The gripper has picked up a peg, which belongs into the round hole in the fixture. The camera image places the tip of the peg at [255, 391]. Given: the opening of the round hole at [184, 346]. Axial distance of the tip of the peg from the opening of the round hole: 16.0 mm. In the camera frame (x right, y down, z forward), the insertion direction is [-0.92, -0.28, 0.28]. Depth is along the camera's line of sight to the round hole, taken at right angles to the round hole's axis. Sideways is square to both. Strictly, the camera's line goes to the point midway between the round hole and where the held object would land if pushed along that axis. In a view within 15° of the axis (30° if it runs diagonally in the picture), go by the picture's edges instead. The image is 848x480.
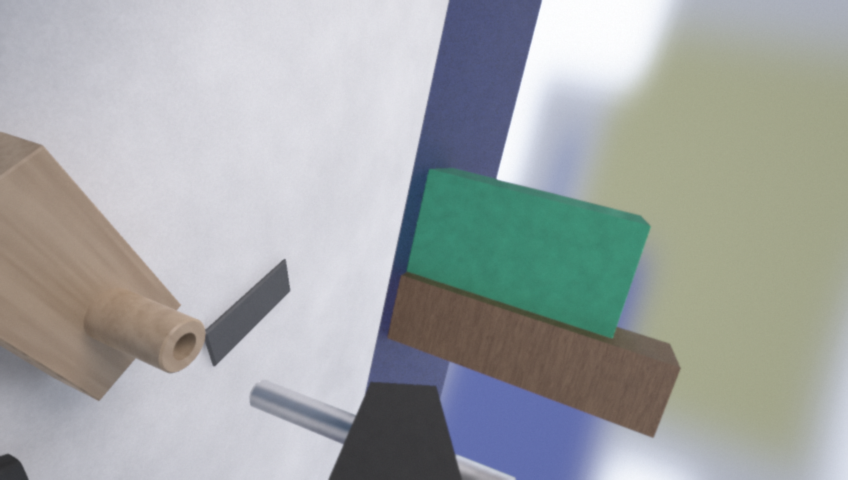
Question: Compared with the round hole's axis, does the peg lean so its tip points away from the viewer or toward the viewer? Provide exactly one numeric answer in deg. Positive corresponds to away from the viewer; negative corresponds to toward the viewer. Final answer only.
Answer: -1
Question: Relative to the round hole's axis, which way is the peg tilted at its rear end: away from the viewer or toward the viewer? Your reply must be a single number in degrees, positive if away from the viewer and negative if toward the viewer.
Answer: 1
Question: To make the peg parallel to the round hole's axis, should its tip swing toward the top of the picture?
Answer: yes
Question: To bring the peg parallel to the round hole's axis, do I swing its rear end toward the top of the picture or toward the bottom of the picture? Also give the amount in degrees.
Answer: down, 2 degrees
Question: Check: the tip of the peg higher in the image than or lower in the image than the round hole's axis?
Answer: lower
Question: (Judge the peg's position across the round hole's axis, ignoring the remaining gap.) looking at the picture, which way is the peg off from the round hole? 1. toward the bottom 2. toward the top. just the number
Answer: 1
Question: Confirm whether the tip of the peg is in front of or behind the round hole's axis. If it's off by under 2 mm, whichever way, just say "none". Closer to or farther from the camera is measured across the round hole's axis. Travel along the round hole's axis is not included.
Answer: behind
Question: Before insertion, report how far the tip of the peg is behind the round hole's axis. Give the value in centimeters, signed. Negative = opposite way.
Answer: 0.36
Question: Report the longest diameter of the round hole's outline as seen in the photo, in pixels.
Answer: 31 px
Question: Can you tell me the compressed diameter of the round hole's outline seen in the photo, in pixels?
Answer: 18 px
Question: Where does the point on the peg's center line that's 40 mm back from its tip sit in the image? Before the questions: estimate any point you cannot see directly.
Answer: [458, 473]
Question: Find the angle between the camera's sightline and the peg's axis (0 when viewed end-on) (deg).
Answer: 63 degrees
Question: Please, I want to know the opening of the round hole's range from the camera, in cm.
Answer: 10.3 cm
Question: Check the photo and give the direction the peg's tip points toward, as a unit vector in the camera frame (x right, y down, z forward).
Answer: [-0.93, -0.26, 0.25]
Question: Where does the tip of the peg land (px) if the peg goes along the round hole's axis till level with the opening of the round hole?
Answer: [188, 361]
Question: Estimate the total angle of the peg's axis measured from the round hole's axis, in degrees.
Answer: 2 degrees
